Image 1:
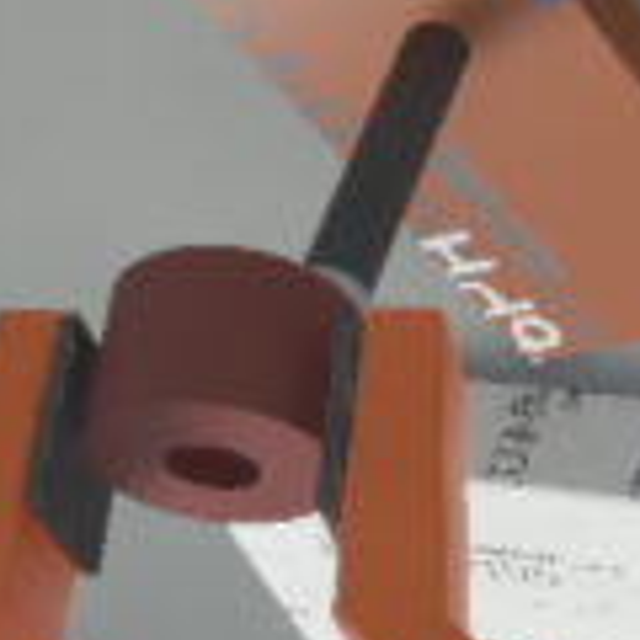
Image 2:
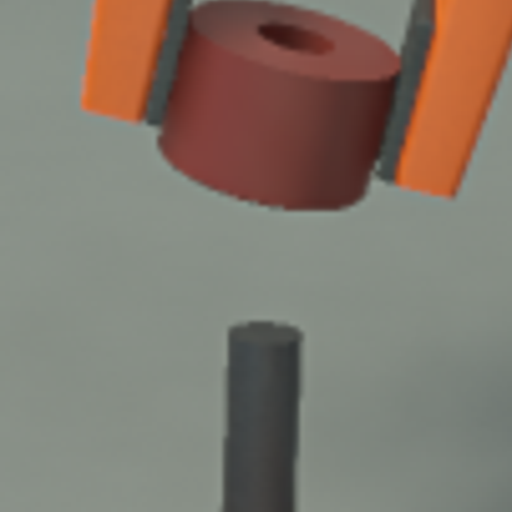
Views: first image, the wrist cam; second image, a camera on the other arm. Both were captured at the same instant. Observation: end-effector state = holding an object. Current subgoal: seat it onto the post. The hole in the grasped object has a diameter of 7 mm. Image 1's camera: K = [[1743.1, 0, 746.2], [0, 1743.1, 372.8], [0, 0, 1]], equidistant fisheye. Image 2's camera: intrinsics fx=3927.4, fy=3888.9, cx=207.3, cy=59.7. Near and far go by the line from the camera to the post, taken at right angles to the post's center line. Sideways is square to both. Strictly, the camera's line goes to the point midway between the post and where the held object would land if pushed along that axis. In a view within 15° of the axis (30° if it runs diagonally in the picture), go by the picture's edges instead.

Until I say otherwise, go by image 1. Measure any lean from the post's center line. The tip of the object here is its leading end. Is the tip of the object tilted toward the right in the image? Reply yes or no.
no
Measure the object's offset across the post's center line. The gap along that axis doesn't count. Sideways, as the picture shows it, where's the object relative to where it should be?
Too far left
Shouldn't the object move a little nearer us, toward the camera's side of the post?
No
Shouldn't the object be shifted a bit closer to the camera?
No
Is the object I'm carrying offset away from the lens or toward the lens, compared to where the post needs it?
It's offset toward the lens.
